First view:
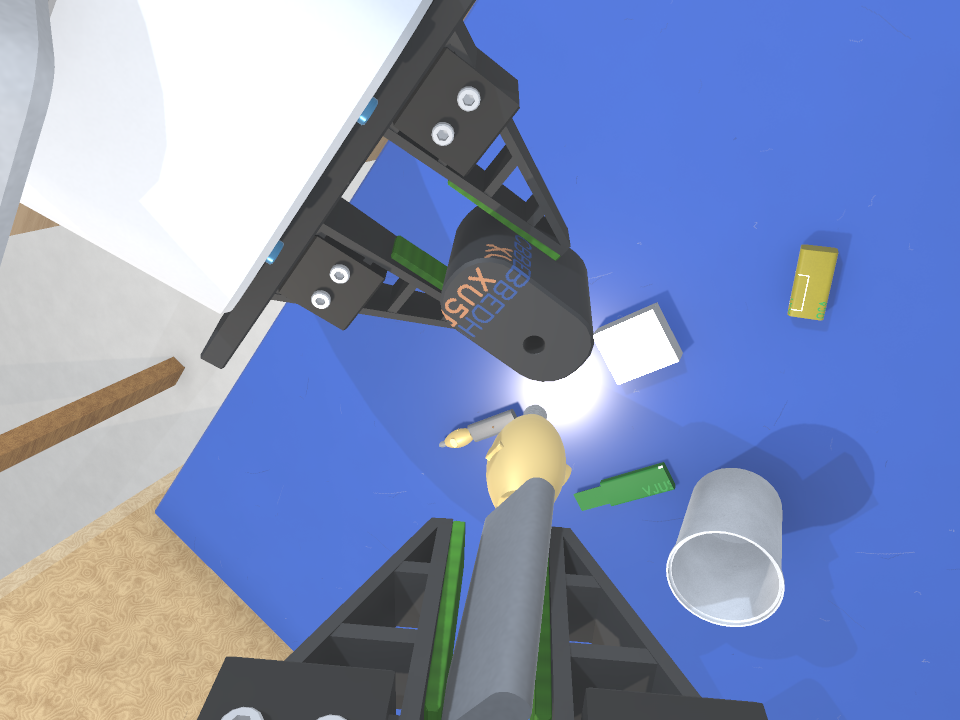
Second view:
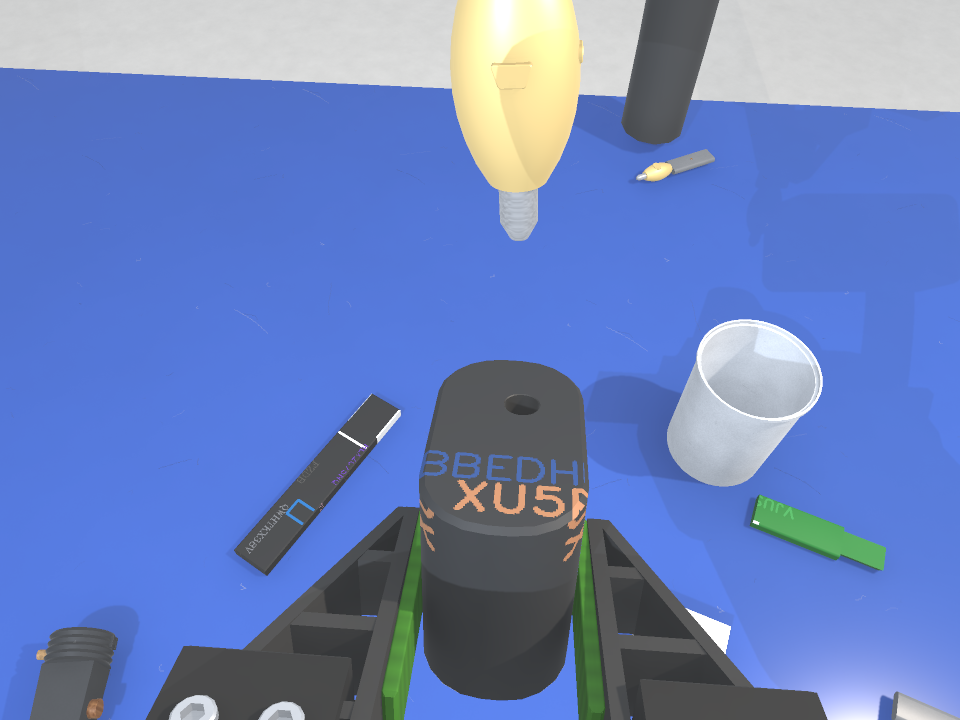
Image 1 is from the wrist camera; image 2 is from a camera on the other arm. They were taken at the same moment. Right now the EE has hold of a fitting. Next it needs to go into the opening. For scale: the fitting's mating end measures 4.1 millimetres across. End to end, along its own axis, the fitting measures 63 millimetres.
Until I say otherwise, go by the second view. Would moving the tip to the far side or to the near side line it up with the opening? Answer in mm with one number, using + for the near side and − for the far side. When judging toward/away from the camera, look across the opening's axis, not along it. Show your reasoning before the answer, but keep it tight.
The second view: tip at (519, 236), opening at (522, 404)
The first view: tip at (536, 409), opening at (534, 345)
Let g be the gap along the axis, d the offset away from the second view's camera, and s the offset to the right in the second view
s ≈ -1.5 mm
In the second view it looks 18.4 mm out along the axis: 0.81 g + 0.58 d + 0.01 s = 18.4
In the first view it looks 0.6 mm across the axis (right is positive): 0.78 d - 0.63 s = 0.6
Solving: g = 23.1 mm, d = -0.4 mm
So: -0.4

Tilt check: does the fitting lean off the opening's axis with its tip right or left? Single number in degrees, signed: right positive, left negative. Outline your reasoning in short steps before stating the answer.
Tip at (519, 236)
20 mm back along its center line: (514, 46)
If it were straight, that would be at (530, 38)
The difference has a component of 14.4 px left
At about 10.72 px/mm, that's 14.4 / 10.72 = 1.3 mm
Its back end leans asin(1.3 / 20) = 4° that way, so its tip points right
So: +4

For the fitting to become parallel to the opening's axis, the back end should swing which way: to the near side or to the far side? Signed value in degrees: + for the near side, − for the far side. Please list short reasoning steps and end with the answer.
If it were straight, the fitting would be seen about 68° from end-on
It's seen about 59° from end-on
Its back end leans 68 - 59 = 9° to the near side, so its tip points to the far side
So: -9
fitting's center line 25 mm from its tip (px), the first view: (521, 494)
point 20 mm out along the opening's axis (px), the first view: (532, 405)
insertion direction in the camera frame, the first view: [0.07, -0.57, 0.82]
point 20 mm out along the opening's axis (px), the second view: (531, 259)
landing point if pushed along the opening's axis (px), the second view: (509, 405)
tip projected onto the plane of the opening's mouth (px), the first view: (537, 339)
